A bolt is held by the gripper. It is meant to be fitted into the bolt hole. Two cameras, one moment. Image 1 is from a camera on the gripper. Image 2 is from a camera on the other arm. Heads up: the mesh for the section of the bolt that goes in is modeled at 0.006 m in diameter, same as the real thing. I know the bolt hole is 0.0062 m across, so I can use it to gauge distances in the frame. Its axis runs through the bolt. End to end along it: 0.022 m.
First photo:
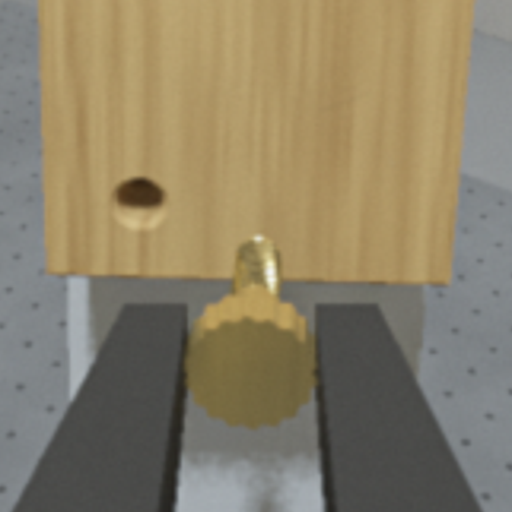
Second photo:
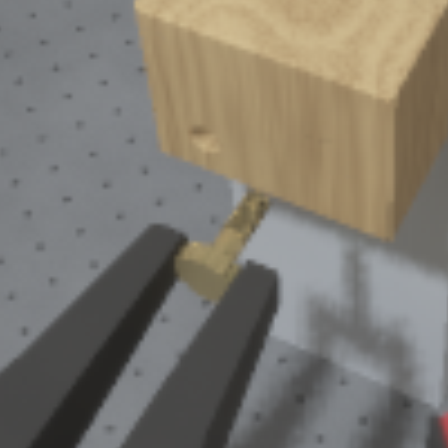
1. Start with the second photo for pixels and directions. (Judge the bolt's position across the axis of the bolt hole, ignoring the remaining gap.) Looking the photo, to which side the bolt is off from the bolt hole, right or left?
Right

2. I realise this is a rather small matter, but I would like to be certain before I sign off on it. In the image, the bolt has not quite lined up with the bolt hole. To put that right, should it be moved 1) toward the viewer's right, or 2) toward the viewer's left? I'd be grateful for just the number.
2

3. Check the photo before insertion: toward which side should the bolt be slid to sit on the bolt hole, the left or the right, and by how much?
The left, 16 mm
